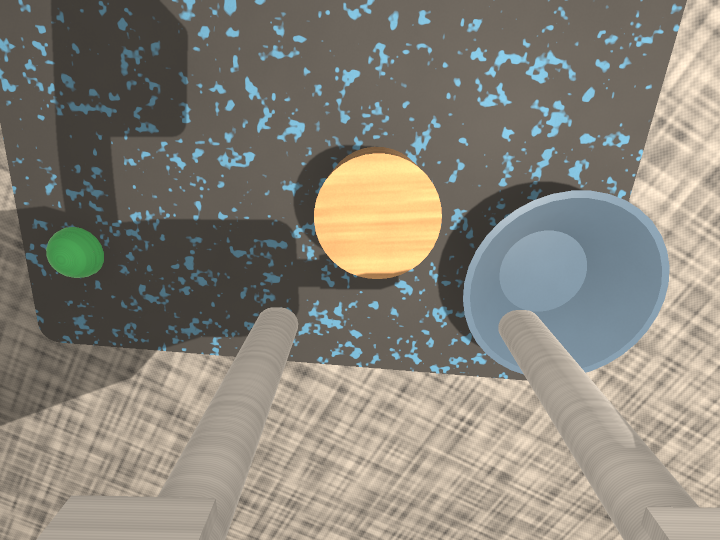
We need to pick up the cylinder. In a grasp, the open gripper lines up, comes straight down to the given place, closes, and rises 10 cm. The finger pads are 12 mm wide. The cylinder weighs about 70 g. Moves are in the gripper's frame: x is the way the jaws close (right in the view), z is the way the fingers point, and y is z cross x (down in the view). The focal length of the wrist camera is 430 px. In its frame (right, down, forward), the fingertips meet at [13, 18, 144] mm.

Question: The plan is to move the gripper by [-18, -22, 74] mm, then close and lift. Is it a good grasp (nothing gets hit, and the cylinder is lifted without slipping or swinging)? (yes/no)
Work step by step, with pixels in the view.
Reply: Open fingertips: [283, 212] and [422, 213]
Their height above the table: 30 mm
Way in: a finger hits the cylinder at [429, 224].
Answer: no

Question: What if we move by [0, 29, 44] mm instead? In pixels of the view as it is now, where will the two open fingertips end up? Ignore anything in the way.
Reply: [316, 337] and [464, 339]

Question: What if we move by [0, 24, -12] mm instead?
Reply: [296, 406] and [500, 409]

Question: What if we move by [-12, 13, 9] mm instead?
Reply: [272, 344] and [455, 347]

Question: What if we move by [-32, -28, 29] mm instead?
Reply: [223, 221] and [400, 222]

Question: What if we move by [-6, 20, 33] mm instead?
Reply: [297, 330] and [455, 332]

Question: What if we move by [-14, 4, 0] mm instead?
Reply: [258, 333] and [456, 335]

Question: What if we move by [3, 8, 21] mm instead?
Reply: [316, 317] and [490, 319]

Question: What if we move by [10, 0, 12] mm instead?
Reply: [330, 308] and [515, 310]
